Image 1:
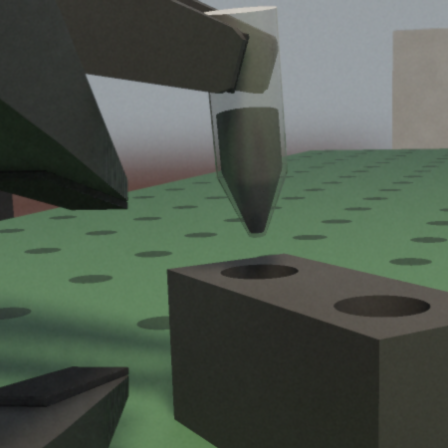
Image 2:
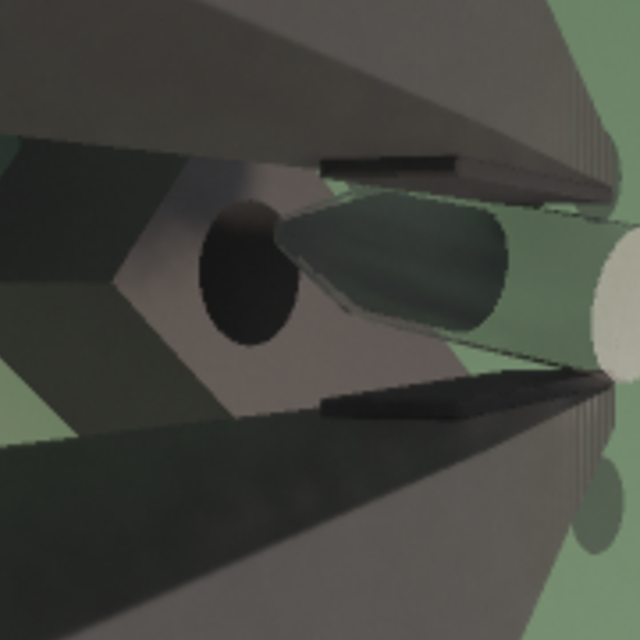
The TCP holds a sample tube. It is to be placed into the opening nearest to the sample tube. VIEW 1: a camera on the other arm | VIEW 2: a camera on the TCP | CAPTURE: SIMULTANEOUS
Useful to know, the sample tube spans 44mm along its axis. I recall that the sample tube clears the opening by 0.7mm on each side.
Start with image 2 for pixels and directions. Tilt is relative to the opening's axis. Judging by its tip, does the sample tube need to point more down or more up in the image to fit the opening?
down
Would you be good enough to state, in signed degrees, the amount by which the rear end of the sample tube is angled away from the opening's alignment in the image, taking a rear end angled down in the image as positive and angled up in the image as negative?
+10°
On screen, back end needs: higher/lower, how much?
Higher, 10°
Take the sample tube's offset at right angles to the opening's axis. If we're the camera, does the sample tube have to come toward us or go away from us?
away from us
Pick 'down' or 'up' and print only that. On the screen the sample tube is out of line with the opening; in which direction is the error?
up
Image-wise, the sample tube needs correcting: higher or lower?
Lower
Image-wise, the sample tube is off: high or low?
High
